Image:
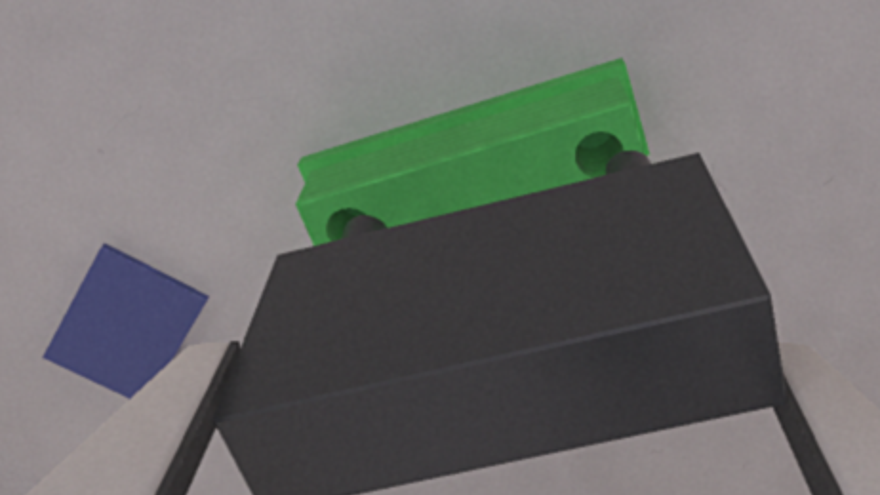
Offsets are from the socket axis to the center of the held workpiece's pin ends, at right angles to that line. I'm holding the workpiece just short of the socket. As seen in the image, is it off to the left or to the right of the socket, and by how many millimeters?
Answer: To the right, 4.0 mm

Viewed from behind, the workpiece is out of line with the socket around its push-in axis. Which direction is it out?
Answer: Clockwise

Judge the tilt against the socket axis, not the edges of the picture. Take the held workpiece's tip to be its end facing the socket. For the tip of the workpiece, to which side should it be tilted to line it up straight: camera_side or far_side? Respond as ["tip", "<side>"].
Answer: ["tip", "far_side"]

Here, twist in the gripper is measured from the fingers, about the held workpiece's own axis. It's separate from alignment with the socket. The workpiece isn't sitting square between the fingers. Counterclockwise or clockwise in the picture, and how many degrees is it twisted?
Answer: Counterclockwise, 15.0°

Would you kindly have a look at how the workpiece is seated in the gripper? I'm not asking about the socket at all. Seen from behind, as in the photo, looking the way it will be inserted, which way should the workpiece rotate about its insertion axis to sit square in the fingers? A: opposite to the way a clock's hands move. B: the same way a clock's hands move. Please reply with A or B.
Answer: B
